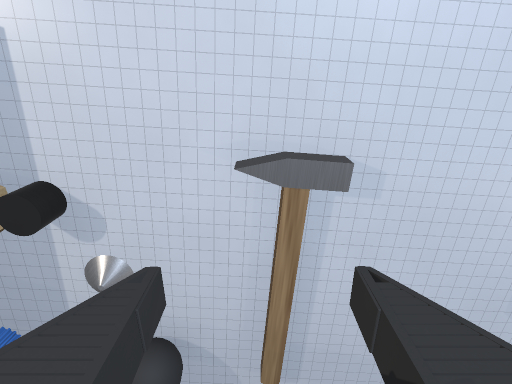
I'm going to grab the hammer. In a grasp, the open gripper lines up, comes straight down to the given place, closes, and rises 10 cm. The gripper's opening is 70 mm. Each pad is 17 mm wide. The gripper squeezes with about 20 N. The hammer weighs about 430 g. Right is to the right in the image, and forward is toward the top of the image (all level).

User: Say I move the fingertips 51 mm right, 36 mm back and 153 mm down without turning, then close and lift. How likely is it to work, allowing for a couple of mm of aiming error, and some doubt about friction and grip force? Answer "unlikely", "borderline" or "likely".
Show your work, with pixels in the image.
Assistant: Open fingertips: (273, 207) and (349, 206)
Their height above the table: 7 mm
Way in: clear.
The fingers overlap it by 11 mm from their tips.
Width at the pads: 24 mm
Once gripped, the pads press on it about 5° from head-on.
Weight: about 430 g
Center of mass: (298, 191), 17 mm horizontally from the middle of where it's gripped
The pads can hold that.
Answer: likely

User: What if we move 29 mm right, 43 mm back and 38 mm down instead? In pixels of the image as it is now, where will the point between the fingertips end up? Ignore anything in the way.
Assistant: (310, 303)

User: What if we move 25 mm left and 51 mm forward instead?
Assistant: (177, 151)
